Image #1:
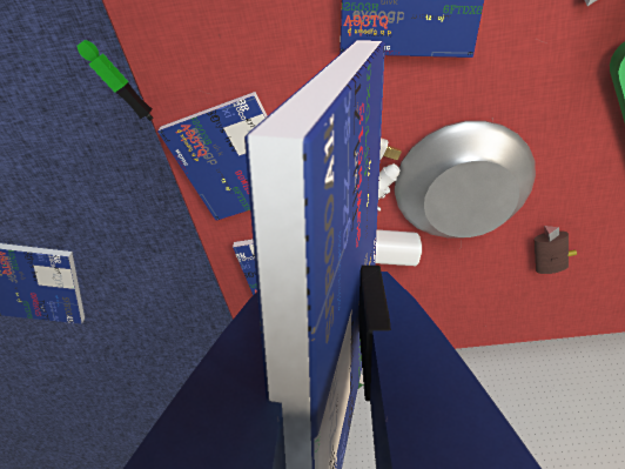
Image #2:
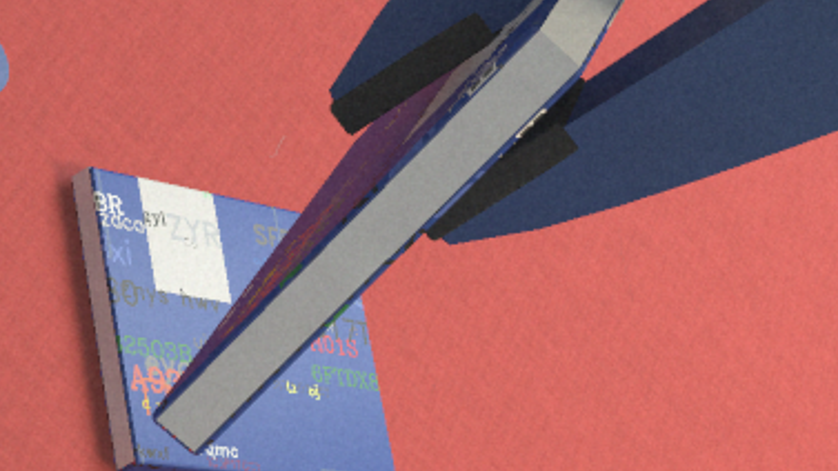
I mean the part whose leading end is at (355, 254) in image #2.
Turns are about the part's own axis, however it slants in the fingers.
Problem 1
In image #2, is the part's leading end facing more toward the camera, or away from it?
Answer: Toward

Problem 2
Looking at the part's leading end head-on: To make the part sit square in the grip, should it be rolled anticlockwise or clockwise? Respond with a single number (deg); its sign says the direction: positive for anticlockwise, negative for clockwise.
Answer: -12

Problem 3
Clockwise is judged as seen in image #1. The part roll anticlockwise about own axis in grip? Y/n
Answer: No

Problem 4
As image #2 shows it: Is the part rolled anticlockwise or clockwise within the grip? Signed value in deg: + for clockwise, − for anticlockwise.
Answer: -12
